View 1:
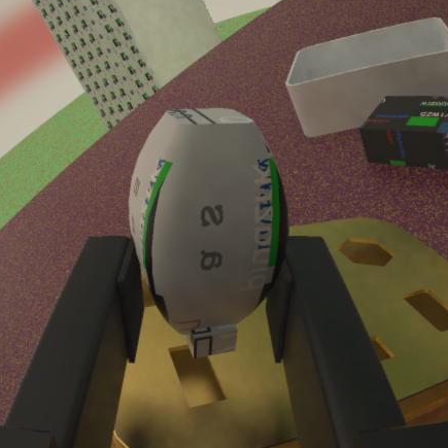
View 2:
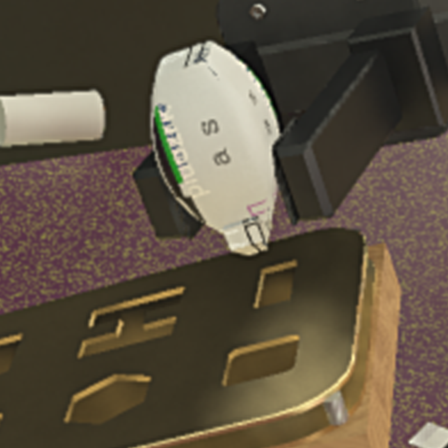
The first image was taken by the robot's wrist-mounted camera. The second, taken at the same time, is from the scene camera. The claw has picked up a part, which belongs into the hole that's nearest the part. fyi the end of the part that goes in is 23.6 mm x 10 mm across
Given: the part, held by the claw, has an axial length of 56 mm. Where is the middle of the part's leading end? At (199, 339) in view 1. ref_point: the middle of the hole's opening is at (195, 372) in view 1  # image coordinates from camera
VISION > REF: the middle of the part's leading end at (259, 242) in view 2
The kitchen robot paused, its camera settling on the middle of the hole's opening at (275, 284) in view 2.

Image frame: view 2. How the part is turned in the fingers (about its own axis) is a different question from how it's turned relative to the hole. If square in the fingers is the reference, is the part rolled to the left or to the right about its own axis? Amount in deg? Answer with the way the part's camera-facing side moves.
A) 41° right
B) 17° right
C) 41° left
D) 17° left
B
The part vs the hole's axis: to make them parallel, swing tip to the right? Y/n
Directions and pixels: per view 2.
no
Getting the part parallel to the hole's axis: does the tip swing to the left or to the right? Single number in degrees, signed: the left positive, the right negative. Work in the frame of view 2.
2
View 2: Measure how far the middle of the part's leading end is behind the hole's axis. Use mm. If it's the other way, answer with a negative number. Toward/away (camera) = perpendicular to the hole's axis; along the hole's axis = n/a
1.3
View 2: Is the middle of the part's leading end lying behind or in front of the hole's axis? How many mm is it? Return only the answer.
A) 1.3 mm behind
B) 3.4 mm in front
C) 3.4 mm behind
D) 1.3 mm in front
A
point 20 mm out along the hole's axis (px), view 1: (194, 315)
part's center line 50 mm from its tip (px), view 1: (207, 145)
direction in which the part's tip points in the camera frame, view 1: [-0.04, 0.89, 0.46]
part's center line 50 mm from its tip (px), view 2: (193, 80)
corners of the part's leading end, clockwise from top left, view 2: (252, 235), (270, 230), (266, 249), (248, 255)
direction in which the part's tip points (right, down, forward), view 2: [0.38, 0.81, 0.45]
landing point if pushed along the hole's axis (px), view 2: (273, 282)
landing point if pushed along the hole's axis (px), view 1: (199, 374)
